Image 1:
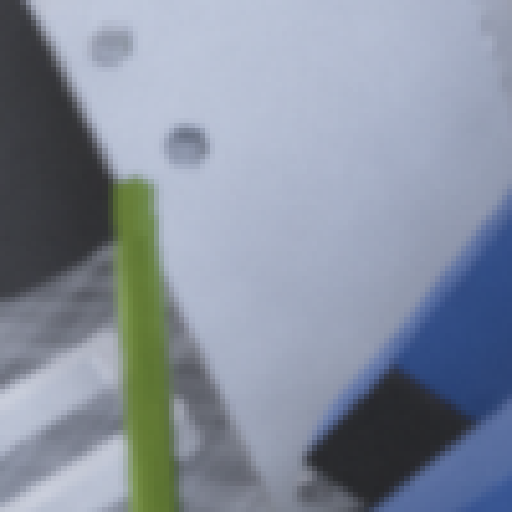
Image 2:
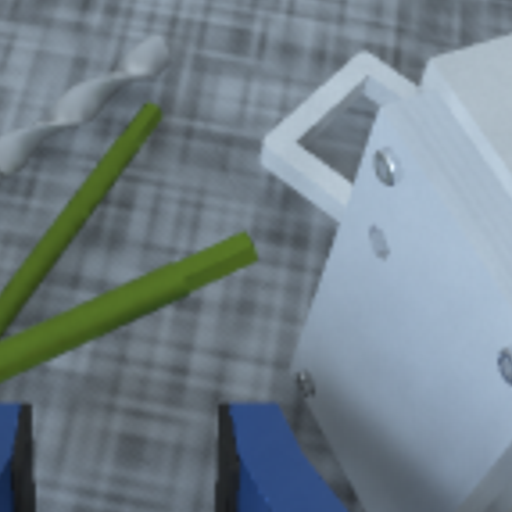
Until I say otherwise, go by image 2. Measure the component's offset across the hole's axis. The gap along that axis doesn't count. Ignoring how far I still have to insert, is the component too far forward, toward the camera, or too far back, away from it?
It's too far forward.

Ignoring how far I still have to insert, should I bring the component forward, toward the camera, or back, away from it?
I should bring it back.

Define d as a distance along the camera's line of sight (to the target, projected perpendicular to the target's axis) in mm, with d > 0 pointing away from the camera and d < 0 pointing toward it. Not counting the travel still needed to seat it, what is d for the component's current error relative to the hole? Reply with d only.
-4.1

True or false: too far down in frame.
False

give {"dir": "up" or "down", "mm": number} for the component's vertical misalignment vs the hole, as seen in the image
{"dir": "up", "mm": 5.4}

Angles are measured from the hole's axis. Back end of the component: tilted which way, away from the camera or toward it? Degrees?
Away from the camera, 9.5°

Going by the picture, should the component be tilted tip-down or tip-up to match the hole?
tip-down

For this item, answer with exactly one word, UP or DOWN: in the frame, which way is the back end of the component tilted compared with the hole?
DOWN

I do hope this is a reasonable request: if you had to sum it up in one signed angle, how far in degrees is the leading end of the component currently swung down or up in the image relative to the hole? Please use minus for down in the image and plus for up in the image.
+5.0°
